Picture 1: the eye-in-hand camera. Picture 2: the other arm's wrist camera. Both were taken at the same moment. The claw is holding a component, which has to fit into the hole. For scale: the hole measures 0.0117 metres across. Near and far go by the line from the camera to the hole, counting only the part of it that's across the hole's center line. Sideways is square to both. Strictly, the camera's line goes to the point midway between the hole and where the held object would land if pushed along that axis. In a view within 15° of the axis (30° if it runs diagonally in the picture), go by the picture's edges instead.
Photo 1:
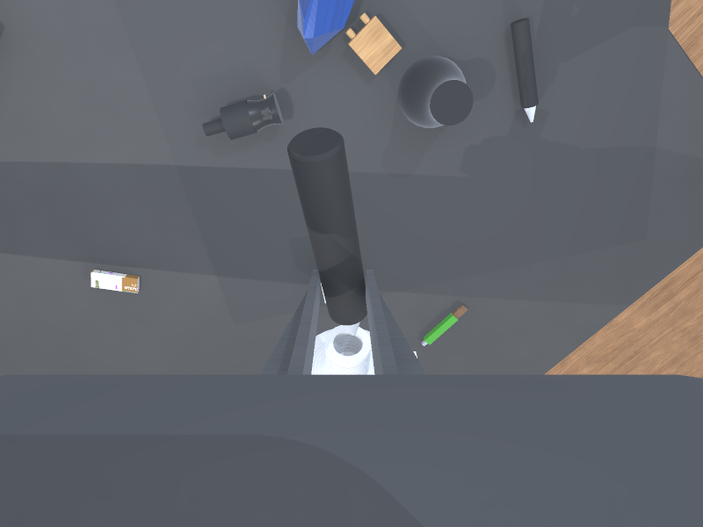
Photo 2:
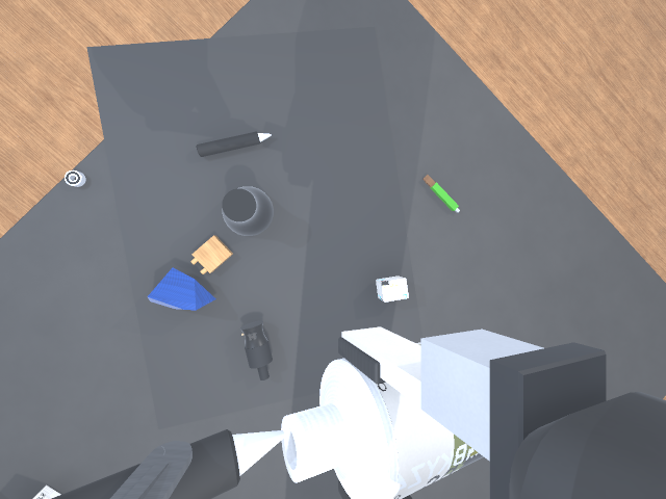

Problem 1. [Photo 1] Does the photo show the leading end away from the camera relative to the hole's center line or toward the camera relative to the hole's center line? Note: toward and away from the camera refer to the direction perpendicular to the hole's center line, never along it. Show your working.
Photo 1: leading end at (353, 333), hole at (348, 343)
Photo 2: leading end at (283, 433), hole at (290, 447)
Let g be the gap along the axis, d the offset away from photo 1's camera, and s the offset to the right in photo 1
s ≈ 2.1 mm
In photo 1 it looks 3.9 mm out along the axis: 0.55 g + 0.84 d - 0.01 s = 3.9
In photo 2 it looks 1.4 mm out along the axis: 0.96 g + 0.21 d - 0.19 s = 1.4
Solving: g = 1.0 mm, d = 4.0 mm
So: away
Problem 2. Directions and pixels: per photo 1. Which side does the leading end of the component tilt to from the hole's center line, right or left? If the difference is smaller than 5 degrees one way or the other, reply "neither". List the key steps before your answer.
Leading end at (353, 333)
50 mm back along its center line: (335, 245)
If it were straight, that would be at (356, 243)
The difference has a component of 20.1 px left
At about 3.12 px/mm, that's 20.1 / 3.12 = 6.4 mm
Its tail end leans asin(6.4 / 50) = 7° that way, so its leading end points right
So: right
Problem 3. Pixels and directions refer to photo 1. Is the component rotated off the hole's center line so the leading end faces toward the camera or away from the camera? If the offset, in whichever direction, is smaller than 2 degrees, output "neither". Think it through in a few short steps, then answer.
If it were straight, the component would be seen about 35° from end-on
It's seen about 34° from end-on
Its tail end leans 35 - 34 = 1° toward the camera, so its leading end points away from the camera
So: neither
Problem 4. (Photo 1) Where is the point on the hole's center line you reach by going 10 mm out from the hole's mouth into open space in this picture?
(348, 328)
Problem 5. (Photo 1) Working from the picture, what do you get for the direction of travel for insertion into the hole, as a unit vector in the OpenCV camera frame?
[0.00, 0.69, 0.72]
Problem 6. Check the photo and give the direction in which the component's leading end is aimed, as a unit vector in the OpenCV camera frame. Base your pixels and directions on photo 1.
[0.13, 0.68, 0.72]
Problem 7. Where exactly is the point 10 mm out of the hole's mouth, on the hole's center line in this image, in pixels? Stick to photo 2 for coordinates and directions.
(258, 458)
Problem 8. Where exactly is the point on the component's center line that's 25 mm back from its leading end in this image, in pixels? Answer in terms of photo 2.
(200, 470)
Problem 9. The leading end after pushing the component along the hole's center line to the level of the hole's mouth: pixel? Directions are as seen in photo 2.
(286, 433)
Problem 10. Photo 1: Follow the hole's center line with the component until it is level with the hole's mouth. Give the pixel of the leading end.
(353, 334)
